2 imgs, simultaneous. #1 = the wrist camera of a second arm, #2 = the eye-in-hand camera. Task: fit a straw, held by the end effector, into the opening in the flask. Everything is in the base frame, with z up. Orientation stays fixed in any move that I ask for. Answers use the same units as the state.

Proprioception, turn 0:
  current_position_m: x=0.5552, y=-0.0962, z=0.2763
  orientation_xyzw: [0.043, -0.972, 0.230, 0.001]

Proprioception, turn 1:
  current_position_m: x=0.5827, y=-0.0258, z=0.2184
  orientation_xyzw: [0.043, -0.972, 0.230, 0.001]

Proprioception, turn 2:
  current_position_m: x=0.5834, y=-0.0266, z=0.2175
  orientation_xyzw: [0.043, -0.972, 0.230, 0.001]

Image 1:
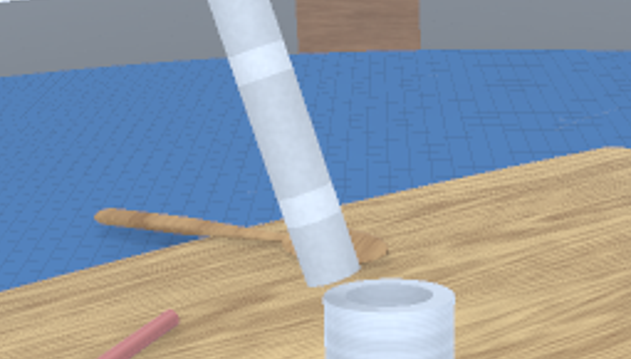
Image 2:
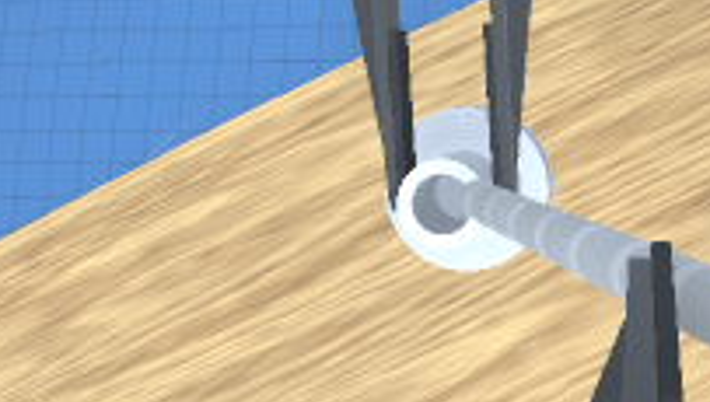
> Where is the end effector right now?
x=0.5834, y=-0.0266, z=0.2175
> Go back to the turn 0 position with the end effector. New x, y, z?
x=0.5552, y=-0.0962, z=0.2763
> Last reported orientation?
[0.043, -0.972, 0.230, 0.001]
